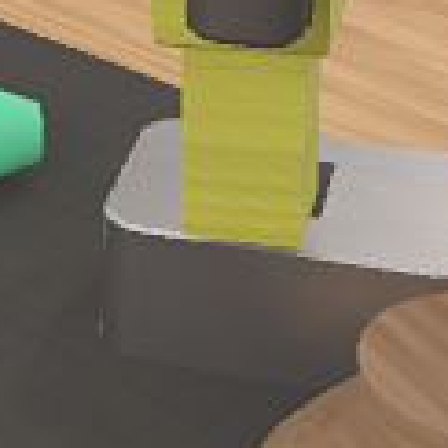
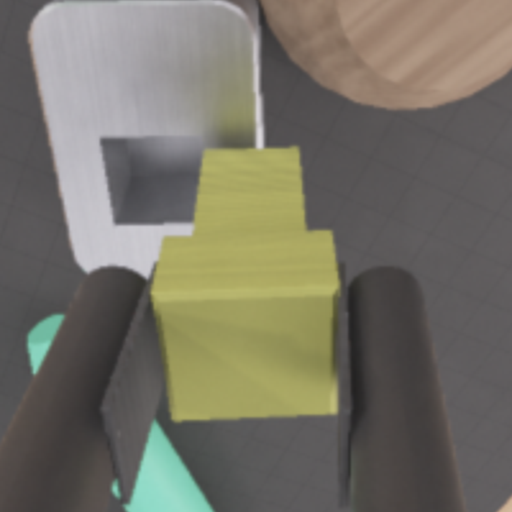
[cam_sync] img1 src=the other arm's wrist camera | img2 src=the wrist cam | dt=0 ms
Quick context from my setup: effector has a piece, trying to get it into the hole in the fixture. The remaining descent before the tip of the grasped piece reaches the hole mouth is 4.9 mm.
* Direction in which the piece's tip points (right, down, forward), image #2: [-0.05, -0.56, 0.83]
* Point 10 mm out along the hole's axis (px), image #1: (272, 129)
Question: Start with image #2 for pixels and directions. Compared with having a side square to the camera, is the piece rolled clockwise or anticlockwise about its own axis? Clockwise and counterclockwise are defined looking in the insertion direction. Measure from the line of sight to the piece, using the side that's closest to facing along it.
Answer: Anticlockwise
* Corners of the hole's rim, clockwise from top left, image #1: (218, 146), (336, 163), (320, 219), (196, 201)
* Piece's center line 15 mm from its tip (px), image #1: (251, 129)
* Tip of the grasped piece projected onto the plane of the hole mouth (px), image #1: (248, 239)
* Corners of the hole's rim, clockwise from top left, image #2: (99, 137), (202, 134), (209, 223), (113, 226)
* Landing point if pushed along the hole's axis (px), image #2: (254, 178)
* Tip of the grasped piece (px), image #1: (250, 213)
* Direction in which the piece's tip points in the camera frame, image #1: [0.08, 0.89, 0.45]
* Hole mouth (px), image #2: (156, 181)
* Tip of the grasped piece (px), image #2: (253, 189)
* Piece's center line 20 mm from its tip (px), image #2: (252, 246)
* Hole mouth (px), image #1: (267, 181)
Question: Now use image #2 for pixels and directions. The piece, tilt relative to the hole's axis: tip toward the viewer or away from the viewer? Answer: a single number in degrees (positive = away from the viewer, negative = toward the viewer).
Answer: -3
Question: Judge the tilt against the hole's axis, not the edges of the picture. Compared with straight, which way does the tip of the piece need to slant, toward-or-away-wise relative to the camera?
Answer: Away from the camera
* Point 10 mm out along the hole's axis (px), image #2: (149, 205)
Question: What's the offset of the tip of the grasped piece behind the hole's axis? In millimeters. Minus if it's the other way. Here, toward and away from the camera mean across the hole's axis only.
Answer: -5
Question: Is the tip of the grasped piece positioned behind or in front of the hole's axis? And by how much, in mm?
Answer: In front, 5 mm
